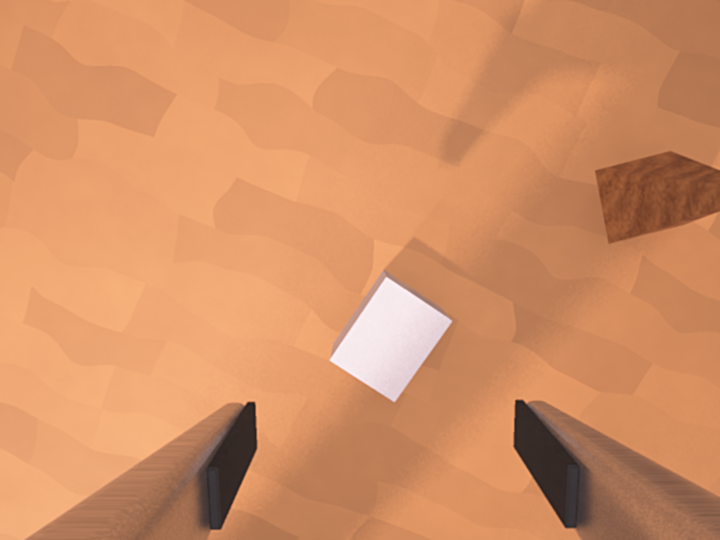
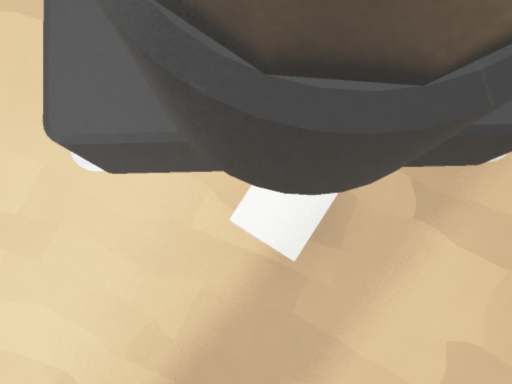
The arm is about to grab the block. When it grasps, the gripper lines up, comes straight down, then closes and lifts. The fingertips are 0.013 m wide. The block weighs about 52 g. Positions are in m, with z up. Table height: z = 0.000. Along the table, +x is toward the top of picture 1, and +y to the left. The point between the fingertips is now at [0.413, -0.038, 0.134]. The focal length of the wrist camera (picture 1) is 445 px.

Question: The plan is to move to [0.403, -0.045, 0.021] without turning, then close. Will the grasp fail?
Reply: No

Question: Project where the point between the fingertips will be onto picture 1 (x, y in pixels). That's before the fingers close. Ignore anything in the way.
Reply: [388, 339]

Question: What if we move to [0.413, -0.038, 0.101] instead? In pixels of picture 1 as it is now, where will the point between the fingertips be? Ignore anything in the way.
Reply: [380, 377]

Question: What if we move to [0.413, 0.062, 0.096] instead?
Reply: [90, 371]

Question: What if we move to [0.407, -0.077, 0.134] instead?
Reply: [535, 446]

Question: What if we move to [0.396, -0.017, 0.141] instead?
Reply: [302, 502]

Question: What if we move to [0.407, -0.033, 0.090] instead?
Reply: [367, 381]

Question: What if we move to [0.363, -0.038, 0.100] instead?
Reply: [379, 515]

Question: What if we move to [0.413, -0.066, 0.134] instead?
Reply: [496, 424]

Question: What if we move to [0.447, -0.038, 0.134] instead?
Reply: [385, 293]
